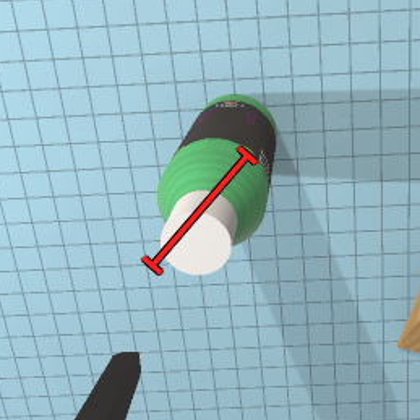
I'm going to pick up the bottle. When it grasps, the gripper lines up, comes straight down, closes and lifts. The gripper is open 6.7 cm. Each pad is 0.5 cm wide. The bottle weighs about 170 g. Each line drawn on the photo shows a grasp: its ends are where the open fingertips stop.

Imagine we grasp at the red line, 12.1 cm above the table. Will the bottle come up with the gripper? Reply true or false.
true
